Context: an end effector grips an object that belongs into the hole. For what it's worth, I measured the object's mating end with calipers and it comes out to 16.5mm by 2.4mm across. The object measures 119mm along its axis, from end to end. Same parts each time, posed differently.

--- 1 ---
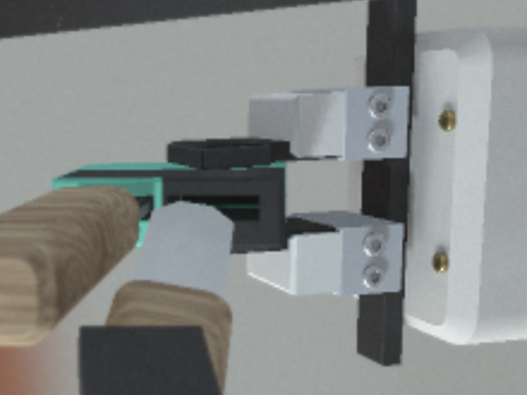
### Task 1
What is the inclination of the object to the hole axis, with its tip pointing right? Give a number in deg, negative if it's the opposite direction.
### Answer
-1.3
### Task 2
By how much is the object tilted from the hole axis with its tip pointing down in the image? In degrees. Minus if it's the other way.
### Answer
-16.1
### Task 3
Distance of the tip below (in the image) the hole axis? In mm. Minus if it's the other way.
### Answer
-1.2
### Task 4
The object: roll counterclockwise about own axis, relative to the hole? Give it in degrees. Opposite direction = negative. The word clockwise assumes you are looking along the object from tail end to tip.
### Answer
-10.4
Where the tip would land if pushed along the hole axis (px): [199, 202]
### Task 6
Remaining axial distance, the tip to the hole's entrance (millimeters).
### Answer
Can't tell exactly from nearly end-on: roughly 4 to 26 mm. A side view would help.

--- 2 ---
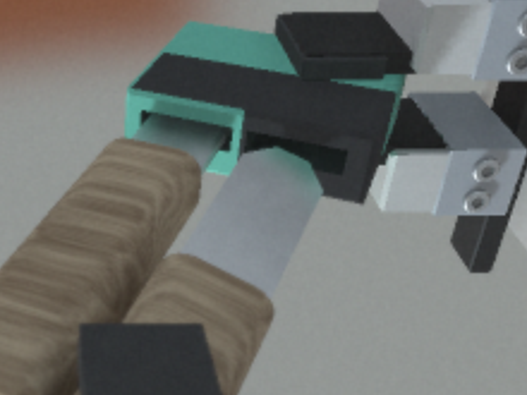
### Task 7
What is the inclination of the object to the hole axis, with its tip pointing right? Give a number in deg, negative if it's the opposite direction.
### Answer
0.6
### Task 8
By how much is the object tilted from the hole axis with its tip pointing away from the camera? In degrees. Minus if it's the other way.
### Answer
-3.0
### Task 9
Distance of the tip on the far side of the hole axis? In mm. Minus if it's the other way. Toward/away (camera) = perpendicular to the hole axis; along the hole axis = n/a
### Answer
-0.3
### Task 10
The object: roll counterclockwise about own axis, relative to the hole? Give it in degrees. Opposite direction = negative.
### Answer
-14.9
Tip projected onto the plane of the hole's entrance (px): [294, 151]
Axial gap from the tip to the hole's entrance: 2.3 mm
